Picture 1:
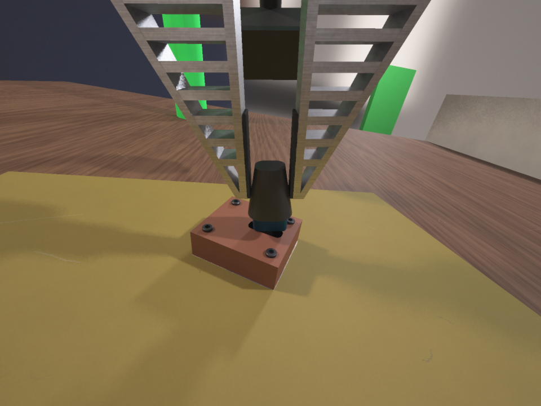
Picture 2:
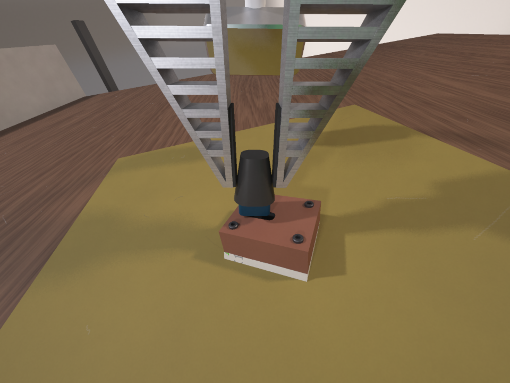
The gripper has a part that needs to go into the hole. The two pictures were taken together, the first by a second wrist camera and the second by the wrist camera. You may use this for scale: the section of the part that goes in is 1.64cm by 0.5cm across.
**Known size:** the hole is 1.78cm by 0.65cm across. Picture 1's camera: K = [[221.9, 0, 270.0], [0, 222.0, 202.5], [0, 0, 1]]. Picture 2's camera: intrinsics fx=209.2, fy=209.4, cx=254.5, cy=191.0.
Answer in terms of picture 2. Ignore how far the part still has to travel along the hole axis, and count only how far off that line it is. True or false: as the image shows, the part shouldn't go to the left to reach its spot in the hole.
True

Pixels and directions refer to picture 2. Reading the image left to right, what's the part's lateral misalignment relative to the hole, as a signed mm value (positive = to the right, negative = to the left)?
-2.1 mm

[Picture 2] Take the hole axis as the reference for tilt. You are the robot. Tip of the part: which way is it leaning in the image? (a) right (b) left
b

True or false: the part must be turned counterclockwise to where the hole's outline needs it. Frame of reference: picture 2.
False

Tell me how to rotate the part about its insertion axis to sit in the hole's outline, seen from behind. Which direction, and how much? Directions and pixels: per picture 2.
Clockwise, 23 degrees

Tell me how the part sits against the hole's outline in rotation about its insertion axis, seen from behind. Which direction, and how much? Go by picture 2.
Counterclockwise, 23 degrees
